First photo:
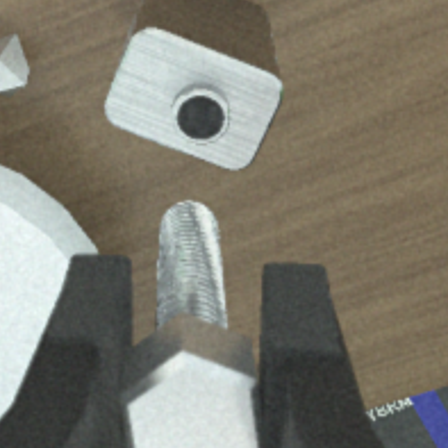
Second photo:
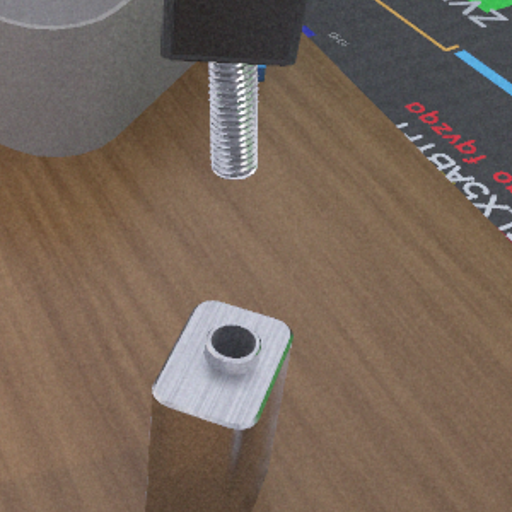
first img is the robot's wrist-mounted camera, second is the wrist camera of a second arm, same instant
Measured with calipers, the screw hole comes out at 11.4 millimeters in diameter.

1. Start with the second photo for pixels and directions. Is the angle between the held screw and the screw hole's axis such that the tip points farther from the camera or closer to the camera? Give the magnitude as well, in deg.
Closer, 2°
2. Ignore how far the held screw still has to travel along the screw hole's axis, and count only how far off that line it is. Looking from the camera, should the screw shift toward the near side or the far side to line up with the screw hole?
Far side
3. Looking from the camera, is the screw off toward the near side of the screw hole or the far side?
Near side
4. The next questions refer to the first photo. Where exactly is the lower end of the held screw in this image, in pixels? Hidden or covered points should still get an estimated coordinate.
(189, 226)
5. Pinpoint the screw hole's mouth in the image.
(200, 117)
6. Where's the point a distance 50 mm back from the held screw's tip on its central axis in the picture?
(193, 428)
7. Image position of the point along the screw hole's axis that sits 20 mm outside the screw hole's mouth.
(198, 156)
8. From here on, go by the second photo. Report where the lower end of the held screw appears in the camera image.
(234, 167)
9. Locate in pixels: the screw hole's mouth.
(233, 341)
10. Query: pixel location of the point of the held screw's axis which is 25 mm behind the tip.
(233, 65)
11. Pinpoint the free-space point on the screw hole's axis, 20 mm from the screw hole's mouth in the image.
(241, 284)
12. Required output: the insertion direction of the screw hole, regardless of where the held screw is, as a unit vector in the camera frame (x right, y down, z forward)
[-0.01, 0.71, 0.70]
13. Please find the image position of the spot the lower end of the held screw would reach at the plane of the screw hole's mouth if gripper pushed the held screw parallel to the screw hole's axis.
(214, 343)
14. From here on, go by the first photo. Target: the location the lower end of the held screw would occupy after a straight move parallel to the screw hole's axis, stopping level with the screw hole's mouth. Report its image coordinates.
(196, 98)
